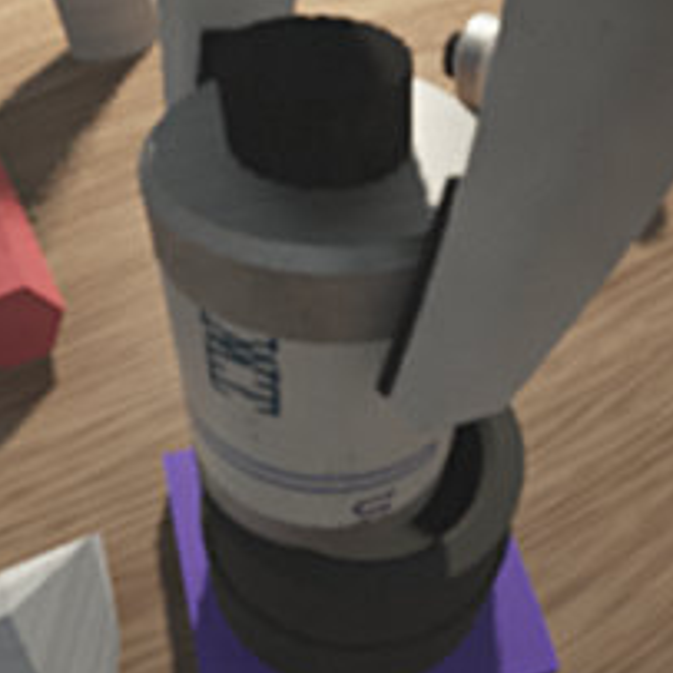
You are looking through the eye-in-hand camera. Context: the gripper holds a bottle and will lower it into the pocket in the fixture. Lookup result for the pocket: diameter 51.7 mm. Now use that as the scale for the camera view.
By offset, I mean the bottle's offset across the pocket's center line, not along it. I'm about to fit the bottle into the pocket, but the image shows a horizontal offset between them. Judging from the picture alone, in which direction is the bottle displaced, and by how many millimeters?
Left, 8.5 mm.

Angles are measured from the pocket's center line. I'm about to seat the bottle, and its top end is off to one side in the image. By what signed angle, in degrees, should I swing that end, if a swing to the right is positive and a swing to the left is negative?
-2°

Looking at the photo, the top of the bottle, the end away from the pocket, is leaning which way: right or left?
right

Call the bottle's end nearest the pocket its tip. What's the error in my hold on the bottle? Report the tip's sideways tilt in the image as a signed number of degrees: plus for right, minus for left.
-2°

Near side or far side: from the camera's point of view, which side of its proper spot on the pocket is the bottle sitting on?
Near side

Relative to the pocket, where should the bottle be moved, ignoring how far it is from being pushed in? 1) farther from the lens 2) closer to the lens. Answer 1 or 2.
1
